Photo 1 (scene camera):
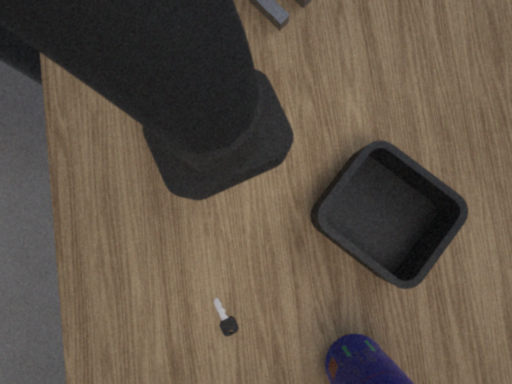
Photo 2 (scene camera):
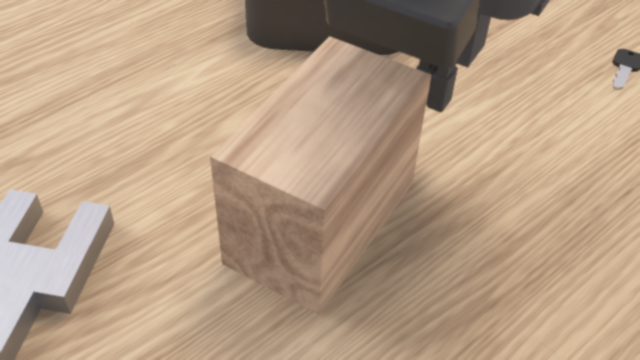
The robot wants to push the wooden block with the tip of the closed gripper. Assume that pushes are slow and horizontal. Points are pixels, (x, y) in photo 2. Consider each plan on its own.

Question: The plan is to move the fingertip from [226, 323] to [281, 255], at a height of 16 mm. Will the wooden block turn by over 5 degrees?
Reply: No

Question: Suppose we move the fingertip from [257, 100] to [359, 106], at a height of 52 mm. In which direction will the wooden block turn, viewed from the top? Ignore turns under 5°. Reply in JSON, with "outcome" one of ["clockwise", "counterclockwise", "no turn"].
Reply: {"outcome": "clockwise"}

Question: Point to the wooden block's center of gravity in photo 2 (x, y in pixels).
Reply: [324, 171]

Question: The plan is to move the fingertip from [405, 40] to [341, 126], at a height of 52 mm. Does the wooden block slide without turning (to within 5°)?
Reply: Yes

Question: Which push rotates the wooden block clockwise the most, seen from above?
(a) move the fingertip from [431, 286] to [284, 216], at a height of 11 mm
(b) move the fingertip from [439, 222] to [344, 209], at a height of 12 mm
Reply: (a)

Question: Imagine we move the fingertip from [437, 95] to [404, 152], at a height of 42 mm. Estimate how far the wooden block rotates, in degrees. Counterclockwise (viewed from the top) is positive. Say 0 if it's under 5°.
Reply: -9

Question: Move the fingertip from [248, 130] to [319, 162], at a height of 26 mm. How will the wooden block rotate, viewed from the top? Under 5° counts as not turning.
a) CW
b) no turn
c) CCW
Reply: a

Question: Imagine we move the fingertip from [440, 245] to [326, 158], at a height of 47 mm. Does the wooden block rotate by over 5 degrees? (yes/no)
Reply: no

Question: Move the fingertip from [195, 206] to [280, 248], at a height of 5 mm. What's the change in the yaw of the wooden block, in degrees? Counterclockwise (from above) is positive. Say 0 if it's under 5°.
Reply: 32

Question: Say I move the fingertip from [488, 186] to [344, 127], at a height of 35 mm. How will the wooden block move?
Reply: It slides, and turns counterclockwise by about 45° (seen from above).

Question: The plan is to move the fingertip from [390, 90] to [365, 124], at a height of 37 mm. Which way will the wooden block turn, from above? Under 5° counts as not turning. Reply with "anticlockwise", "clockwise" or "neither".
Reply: neither

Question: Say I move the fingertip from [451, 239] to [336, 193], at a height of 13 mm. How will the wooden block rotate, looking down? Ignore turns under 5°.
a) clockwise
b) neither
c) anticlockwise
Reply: c
